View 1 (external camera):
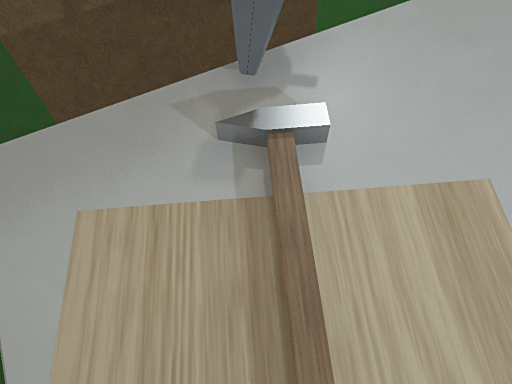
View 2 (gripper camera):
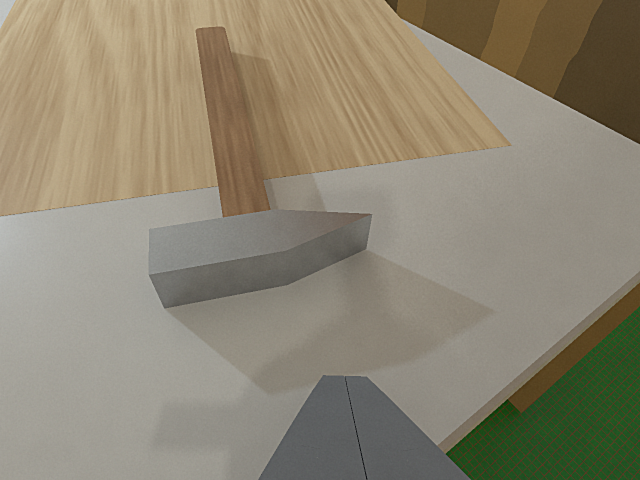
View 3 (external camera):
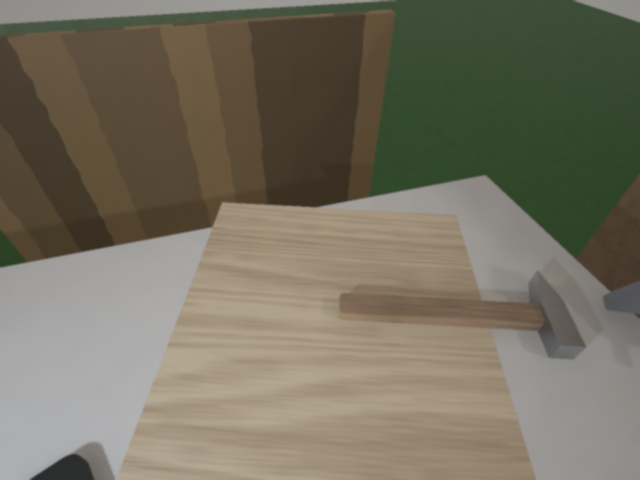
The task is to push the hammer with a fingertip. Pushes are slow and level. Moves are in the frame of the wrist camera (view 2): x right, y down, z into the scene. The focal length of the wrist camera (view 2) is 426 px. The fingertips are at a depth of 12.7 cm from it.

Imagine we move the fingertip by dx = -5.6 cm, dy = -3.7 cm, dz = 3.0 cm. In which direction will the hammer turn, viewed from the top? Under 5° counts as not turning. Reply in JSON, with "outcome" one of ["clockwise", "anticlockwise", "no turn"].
{"outcome": "clockwise"}
